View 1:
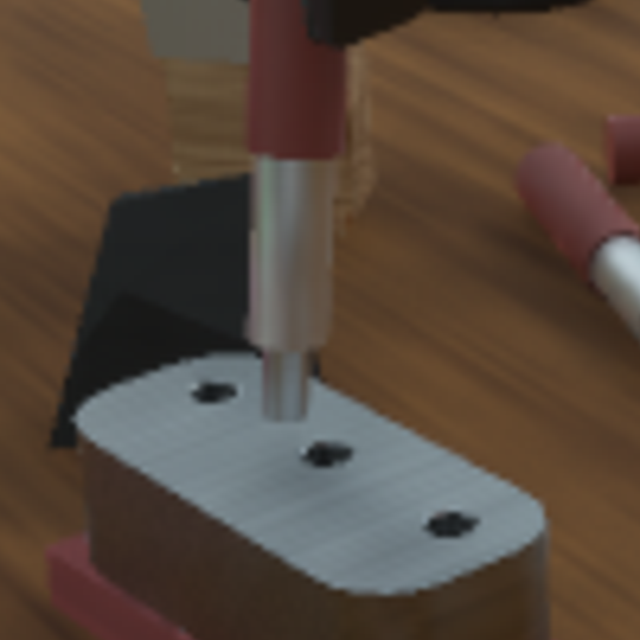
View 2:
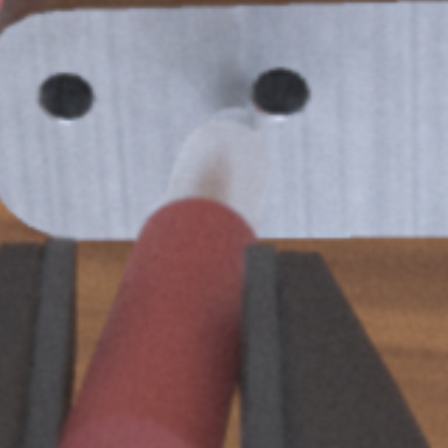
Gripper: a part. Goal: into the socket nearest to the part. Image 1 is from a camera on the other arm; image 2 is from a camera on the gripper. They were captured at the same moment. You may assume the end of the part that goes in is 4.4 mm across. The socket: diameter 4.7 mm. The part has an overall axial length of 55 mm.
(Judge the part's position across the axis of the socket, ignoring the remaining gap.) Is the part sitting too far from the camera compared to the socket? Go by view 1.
Yes
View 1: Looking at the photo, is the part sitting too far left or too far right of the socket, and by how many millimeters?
Too far left, 3.6 mm
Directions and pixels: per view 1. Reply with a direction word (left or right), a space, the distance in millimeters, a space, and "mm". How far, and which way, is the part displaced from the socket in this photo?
left 3.6 mm
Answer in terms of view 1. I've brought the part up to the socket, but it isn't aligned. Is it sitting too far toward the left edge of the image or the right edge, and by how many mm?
The left edge, 3.6 mm
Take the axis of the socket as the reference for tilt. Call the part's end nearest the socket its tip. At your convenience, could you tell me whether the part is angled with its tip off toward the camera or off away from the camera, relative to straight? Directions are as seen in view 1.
Toward
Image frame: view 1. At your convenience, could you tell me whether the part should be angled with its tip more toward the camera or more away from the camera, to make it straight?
Away
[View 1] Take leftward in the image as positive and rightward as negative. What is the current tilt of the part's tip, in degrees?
6.5°
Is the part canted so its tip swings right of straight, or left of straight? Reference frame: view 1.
Left
